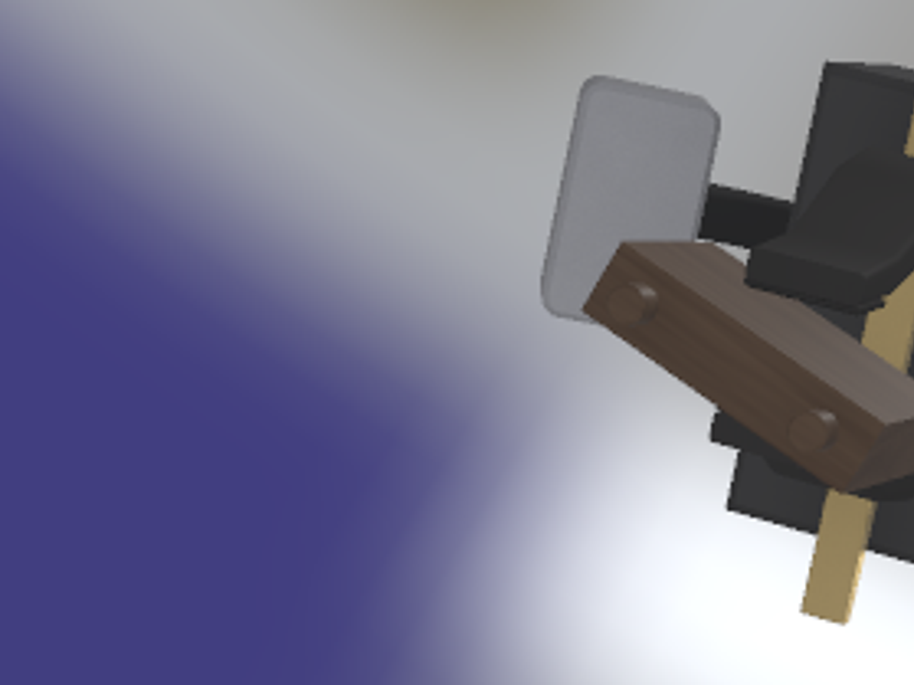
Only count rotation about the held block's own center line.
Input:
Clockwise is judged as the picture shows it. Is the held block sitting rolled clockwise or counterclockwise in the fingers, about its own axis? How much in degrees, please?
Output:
Clockwise, 19°
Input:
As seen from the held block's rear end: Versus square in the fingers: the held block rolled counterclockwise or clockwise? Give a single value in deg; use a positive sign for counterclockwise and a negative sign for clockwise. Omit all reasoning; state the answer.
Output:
19
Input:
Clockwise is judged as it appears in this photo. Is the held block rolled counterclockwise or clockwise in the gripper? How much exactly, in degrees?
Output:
Clockwise, 19°
